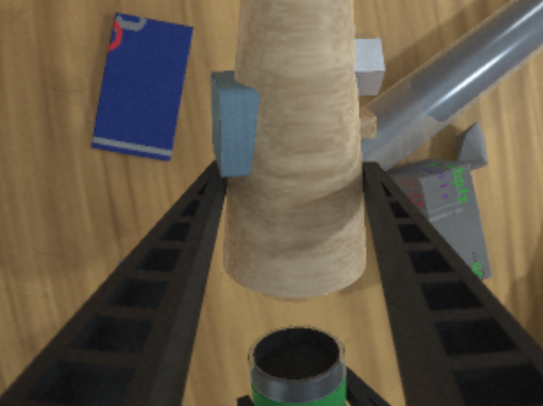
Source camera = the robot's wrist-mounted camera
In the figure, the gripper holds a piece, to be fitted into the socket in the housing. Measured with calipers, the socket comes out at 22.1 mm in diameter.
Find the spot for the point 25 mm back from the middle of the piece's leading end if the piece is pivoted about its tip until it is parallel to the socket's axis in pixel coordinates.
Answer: (288, 189)

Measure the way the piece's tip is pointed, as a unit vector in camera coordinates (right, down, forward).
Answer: [-0.01, 0.98, 0.20]

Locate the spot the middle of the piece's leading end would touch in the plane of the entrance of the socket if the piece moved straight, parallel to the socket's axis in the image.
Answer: (298, 342)

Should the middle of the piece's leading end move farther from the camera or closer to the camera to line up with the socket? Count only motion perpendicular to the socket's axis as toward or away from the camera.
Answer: Closer

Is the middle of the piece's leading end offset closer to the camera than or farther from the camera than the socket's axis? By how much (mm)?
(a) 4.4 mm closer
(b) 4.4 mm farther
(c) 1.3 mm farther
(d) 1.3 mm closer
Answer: b

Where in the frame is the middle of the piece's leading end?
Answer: (294, 280)

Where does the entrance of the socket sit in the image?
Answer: (296, 352)

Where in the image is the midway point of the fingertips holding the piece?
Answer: (294, 170)

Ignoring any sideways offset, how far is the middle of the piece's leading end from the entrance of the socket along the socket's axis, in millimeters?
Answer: 19.8 mm

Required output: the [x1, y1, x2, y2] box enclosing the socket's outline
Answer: [253, 327, 339, 379]
